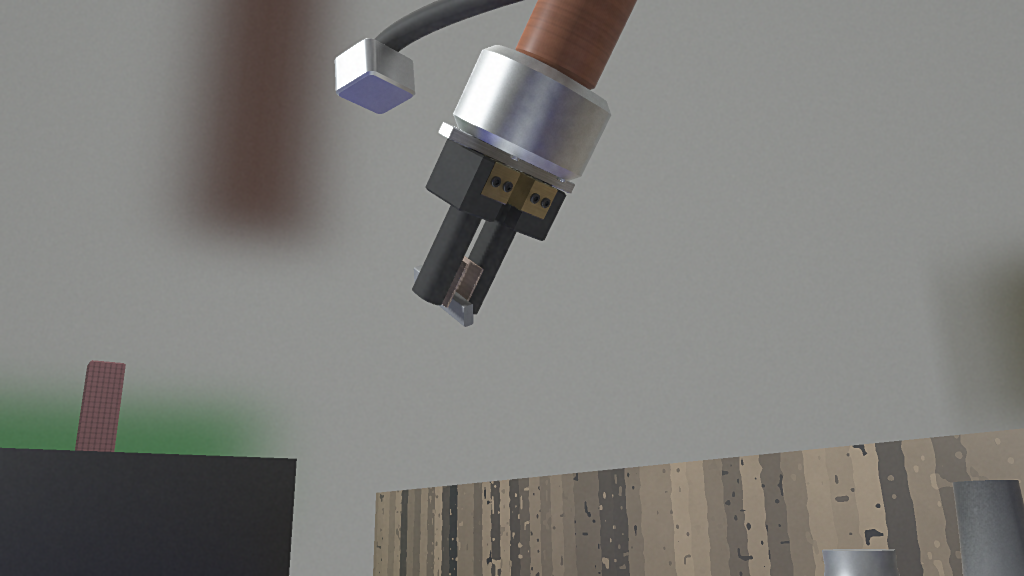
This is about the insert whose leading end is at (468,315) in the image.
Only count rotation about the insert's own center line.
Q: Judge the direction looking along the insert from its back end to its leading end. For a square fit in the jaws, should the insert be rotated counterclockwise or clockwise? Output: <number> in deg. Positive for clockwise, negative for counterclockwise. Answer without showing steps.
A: -31
